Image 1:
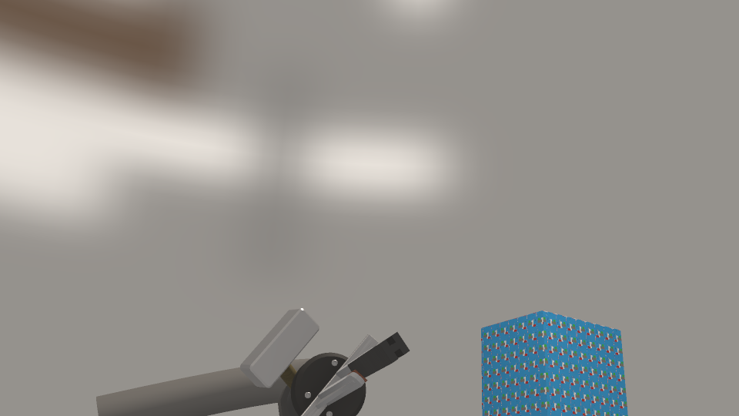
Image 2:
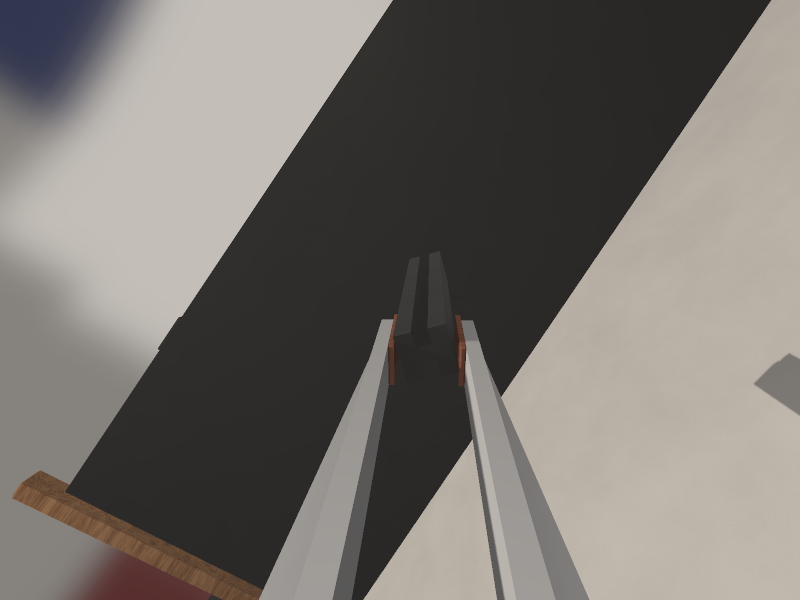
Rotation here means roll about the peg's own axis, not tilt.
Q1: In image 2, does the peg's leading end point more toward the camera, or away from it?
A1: away

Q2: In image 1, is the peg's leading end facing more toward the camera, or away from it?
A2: toward

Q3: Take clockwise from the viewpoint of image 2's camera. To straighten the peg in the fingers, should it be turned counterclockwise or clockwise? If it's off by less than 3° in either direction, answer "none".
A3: clockwise
